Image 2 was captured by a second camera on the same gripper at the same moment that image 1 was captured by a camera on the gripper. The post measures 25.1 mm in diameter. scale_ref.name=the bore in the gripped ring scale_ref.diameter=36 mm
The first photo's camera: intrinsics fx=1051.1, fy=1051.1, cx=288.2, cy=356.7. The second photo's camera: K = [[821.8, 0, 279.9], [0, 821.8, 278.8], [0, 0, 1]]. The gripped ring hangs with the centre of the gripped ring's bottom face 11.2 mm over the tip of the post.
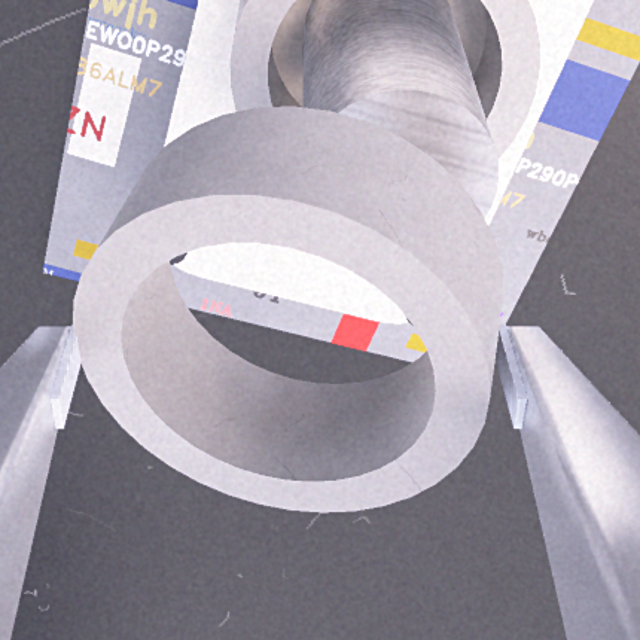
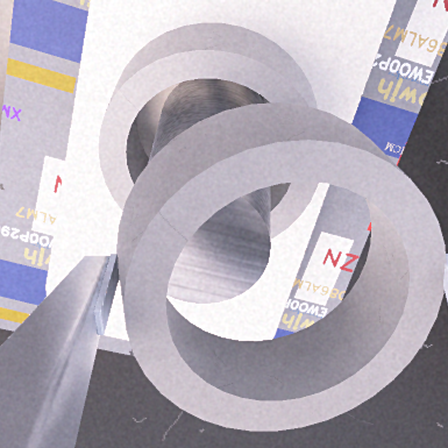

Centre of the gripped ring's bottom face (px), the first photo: x=308, y=278
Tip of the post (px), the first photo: x=400, y=183
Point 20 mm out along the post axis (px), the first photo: x=412, y=267
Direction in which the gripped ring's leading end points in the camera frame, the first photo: [0.23, -0.67, 0.71]
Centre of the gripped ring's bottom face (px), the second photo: x=265, y=246
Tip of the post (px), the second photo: x=200, y=247
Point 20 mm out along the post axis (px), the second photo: x=192, y=315
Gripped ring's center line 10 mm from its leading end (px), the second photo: x=279, y=274
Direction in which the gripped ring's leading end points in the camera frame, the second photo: [-0.23, -0.47, 0.85]
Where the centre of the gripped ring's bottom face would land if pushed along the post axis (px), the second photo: x=265, y=211
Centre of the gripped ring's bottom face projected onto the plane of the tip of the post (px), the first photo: x=308, y=231

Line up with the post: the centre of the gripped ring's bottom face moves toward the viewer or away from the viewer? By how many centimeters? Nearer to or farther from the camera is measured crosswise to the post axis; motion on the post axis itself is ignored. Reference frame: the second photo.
0.82 cm away

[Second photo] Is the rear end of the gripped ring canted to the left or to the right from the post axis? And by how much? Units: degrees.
12° right

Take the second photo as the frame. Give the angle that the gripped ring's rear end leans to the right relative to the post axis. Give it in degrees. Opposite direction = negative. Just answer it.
12

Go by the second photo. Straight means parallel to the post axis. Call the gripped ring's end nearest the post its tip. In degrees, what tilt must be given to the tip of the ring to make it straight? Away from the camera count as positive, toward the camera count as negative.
-7°

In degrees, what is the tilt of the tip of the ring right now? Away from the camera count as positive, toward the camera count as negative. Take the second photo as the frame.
+7°

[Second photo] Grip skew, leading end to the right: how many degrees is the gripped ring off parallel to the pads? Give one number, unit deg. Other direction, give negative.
-13

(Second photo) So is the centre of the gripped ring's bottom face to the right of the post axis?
Yes

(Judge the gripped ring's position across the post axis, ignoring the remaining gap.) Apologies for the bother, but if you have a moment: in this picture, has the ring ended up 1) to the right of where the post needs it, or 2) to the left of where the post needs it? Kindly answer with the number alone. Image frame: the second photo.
1

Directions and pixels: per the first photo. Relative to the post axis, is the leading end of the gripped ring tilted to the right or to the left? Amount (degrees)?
13° right

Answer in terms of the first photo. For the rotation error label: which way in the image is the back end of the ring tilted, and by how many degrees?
Left, 13°

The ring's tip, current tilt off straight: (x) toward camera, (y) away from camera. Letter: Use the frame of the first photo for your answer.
x

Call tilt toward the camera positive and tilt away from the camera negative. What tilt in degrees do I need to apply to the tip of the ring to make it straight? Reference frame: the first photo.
-5°
